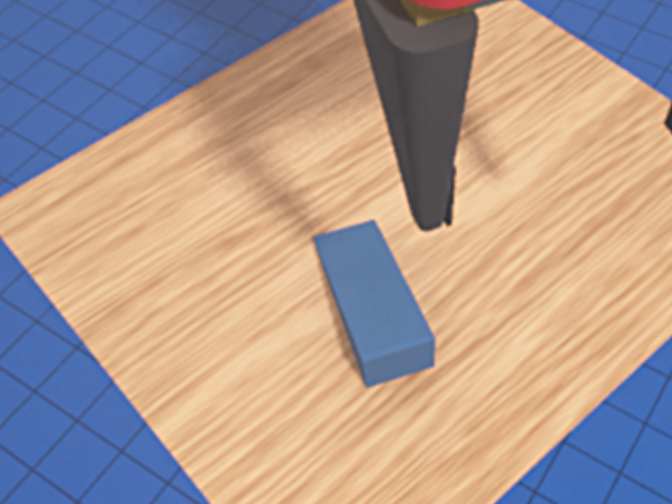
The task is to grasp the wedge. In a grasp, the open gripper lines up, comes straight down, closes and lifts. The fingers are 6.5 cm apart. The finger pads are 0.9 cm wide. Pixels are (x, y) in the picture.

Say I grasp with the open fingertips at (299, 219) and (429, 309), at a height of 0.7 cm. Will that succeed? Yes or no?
No
